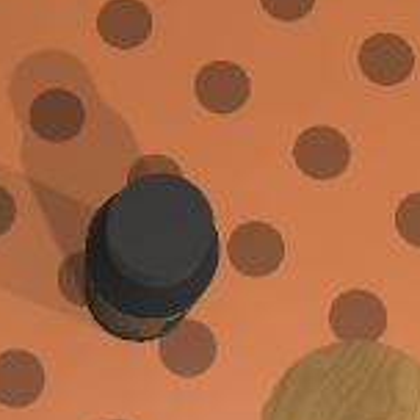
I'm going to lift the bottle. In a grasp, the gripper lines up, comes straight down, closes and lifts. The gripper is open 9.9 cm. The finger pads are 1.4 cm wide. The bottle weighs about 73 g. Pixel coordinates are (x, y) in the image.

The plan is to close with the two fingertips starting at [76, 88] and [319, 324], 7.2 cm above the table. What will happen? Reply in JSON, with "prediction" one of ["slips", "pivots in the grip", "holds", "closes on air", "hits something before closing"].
{"prediction": "slips"}
